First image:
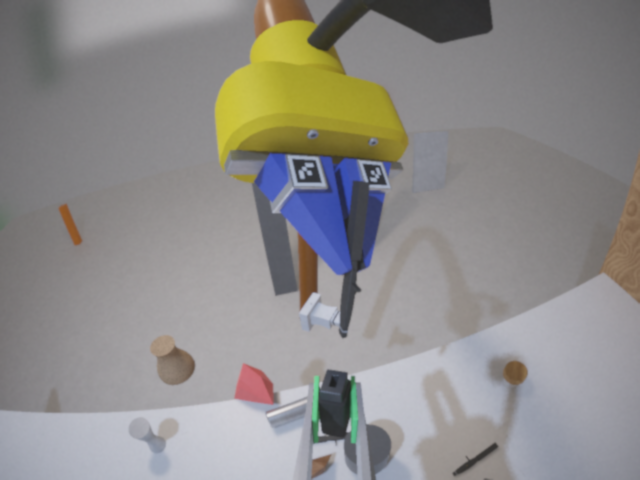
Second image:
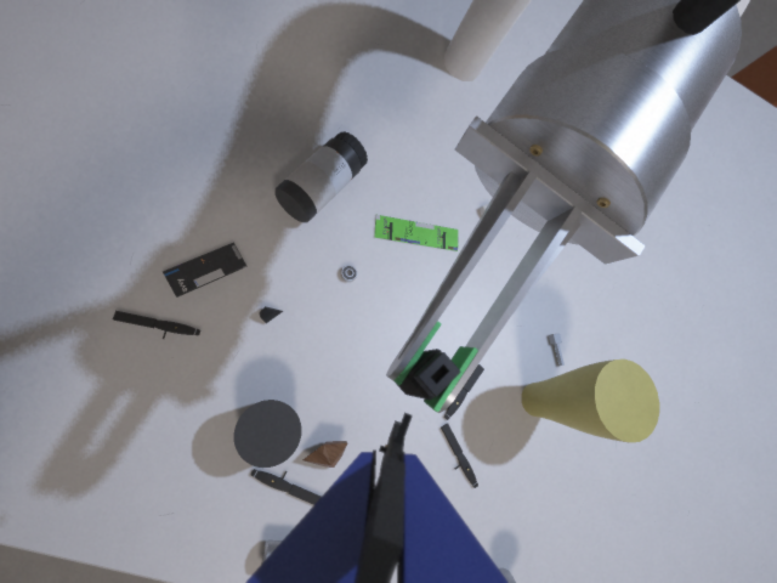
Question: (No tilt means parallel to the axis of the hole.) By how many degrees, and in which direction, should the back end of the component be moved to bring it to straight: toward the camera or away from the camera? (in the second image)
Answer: 13°, away from the camera
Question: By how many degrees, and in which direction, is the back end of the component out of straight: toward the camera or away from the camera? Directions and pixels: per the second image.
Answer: 13°, toward the camera
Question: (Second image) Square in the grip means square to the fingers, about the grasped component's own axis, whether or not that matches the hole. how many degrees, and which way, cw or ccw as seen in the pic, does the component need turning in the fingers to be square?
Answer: 17° ccw
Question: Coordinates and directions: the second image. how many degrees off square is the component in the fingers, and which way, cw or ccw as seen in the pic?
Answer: 17° cw
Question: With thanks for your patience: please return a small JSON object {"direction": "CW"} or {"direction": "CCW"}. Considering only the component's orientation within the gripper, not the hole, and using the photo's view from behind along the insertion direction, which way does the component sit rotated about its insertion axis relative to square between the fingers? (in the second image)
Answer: {"direction": "CW"}
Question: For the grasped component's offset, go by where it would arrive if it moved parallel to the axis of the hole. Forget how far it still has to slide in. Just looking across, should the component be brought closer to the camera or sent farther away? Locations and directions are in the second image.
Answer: farther away
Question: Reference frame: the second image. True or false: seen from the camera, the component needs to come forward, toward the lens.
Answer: False
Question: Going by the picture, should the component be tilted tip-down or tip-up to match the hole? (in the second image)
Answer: tip-down
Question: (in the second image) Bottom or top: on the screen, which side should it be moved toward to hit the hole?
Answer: top
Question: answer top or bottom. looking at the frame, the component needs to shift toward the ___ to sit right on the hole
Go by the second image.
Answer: top
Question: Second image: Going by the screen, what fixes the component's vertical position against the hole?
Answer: Bring it higher
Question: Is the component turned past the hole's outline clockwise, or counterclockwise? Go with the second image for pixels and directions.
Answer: counterclockwise
